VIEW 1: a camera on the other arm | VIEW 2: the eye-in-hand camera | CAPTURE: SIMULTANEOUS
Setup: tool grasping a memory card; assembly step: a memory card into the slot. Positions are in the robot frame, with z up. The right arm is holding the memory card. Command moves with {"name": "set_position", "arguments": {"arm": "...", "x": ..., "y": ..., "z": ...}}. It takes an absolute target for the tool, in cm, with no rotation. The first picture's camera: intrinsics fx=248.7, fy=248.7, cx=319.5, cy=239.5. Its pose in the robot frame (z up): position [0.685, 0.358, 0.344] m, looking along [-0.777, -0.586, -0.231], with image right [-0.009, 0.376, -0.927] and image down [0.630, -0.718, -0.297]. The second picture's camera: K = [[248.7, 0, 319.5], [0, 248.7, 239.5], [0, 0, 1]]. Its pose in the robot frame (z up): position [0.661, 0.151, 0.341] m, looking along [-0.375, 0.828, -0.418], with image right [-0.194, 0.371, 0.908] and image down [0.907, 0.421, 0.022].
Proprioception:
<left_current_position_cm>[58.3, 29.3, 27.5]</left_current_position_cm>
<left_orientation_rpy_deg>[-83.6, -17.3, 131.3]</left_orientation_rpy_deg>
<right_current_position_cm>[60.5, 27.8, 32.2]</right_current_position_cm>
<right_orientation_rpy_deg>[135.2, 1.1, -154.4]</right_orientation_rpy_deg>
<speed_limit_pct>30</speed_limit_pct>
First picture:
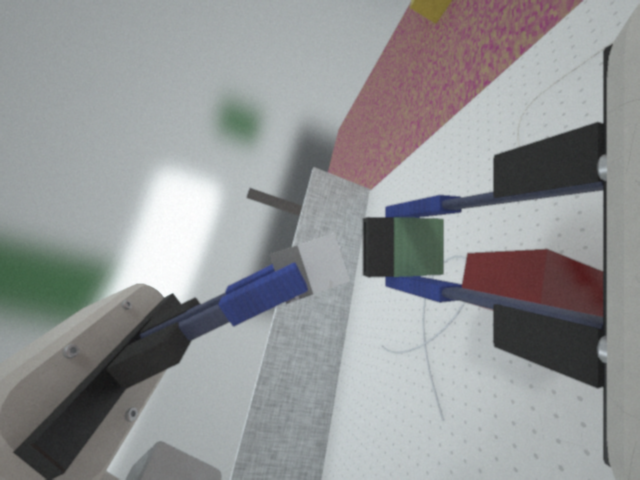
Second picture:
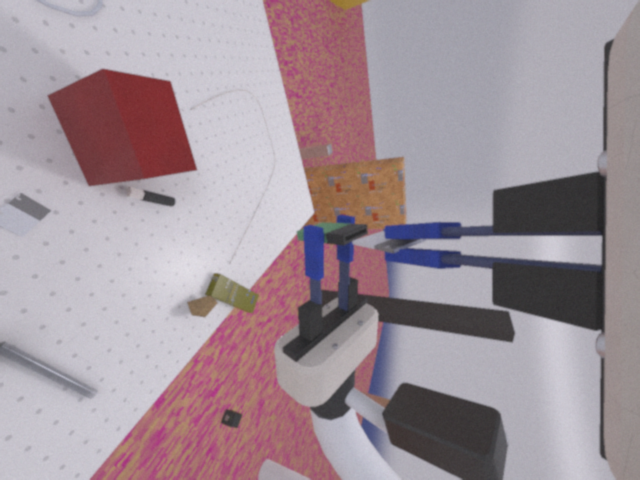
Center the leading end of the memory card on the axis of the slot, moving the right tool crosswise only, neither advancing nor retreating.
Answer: {"name": "set_position", "arguments": {"arm": "right", "x": 60.2, "y": 28.1, "z": 32.3}}
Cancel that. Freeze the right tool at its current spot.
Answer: {"name": "set_position", "arguments": {"arm": "right", "x": 60.5, "y": 27.8, "z": 32.2}}
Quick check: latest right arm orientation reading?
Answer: [135.2, 1.1, -154.4]
